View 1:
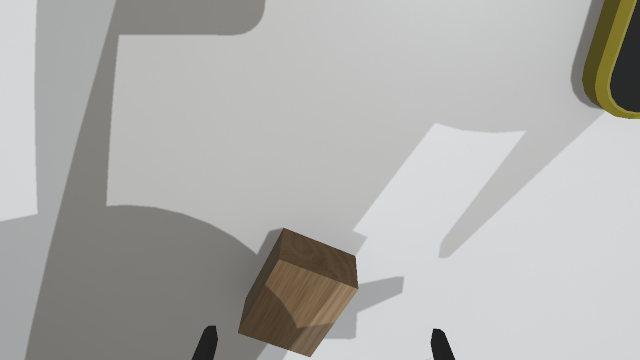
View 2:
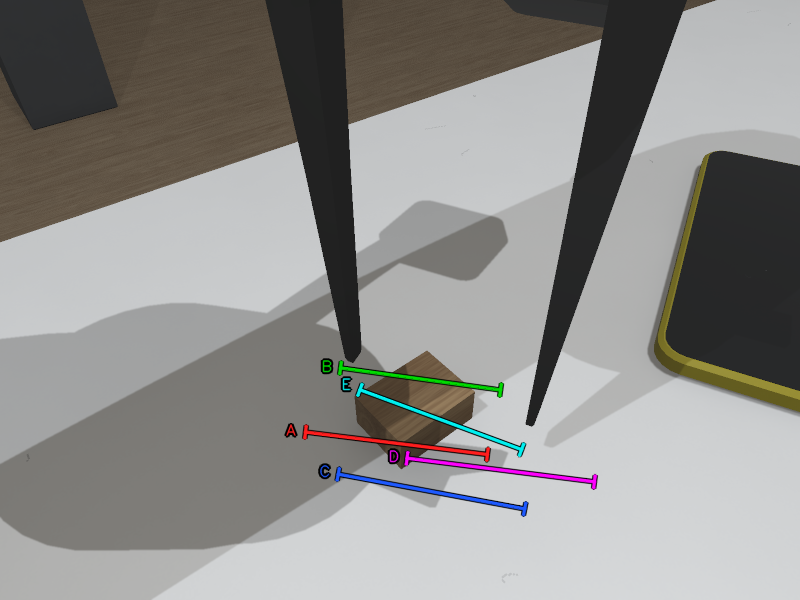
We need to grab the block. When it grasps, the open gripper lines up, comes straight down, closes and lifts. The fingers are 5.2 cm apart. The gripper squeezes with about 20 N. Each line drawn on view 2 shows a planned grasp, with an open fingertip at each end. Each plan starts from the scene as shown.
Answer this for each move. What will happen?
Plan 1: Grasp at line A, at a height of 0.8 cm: It slips out as the fingers close.
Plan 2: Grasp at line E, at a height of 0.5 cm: It's held firmly, and lifts cleanly.
